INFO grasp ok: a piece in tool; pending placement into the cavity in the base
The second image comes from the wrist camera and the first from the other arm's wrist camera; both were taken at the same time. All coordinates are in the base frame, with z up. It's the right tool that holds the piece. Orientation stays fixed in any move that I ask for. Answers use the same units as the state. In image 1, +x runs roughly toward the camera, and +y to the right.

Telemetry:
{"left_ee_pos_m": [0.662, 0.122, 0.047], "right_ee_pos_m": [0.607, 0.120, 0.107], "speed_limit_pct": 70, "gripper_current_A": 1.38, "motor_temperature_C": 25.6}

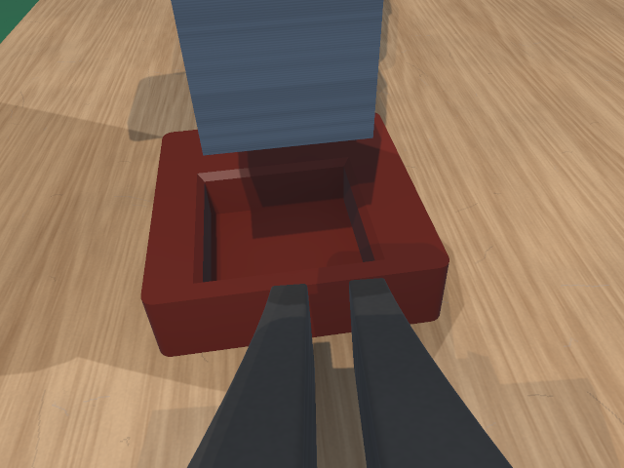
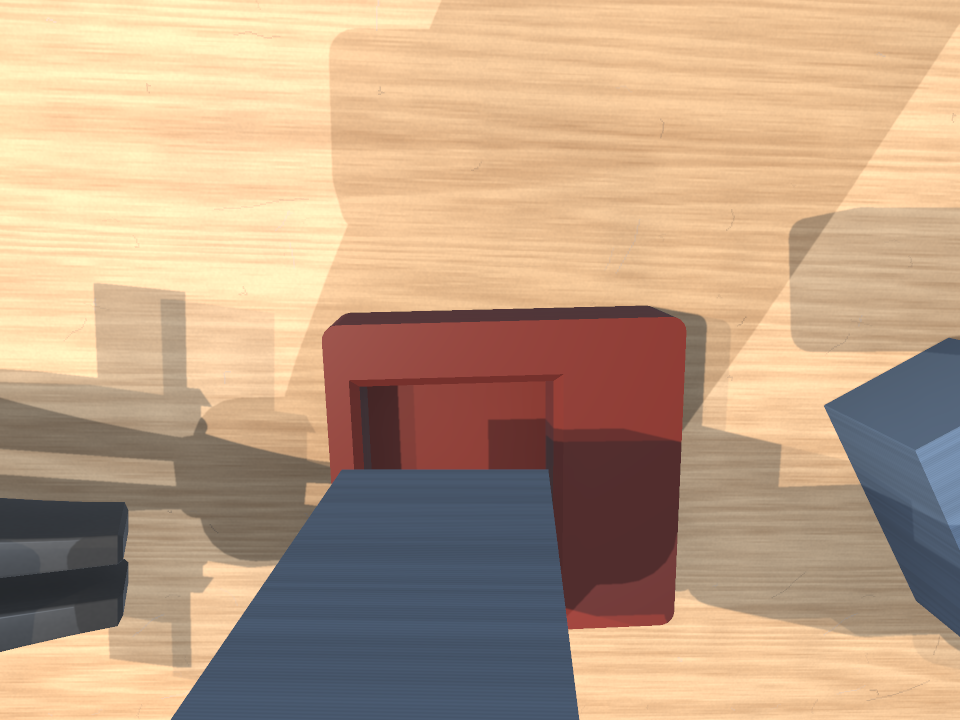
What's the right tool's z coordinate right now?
0.107 m
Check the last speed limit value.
70%
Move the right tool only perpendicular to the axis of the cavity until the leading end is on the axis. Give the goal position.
[0.604, 0.118, 0.107]
